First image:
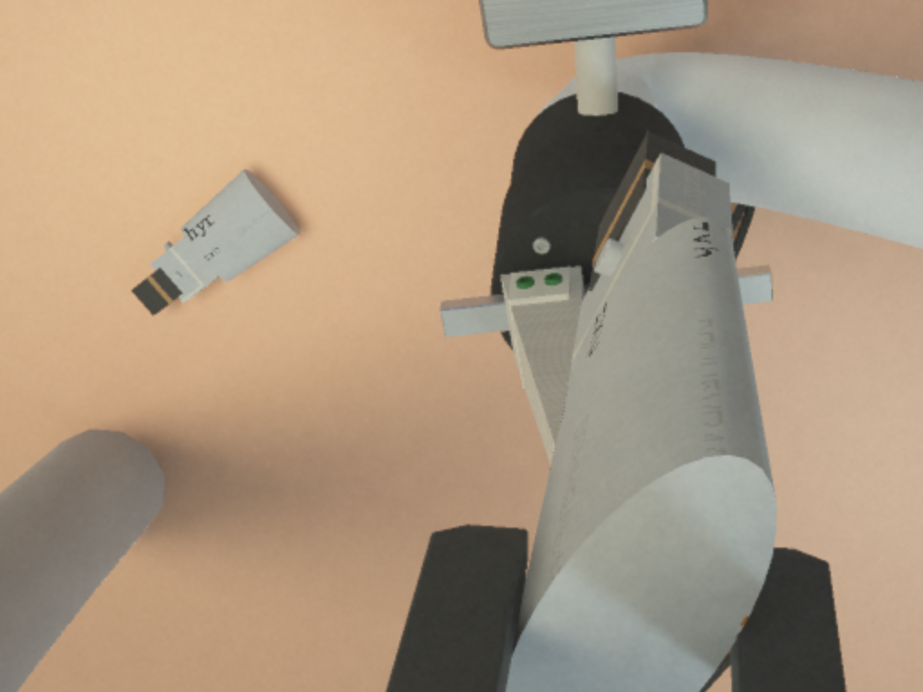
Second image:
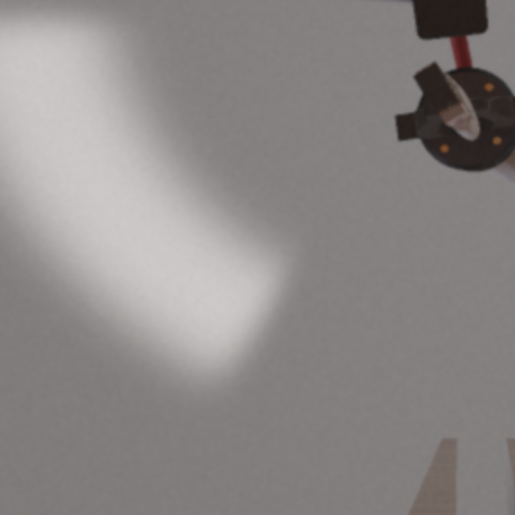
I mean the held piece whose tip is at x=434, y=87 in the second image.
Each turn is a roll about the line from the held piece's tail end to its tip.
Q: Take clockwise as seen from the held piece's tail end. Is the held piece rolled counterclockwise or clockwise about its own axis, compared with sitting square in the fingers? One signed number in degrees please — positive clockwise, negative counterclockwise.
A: 22
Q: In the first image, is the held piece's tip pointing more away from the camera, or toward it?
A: away
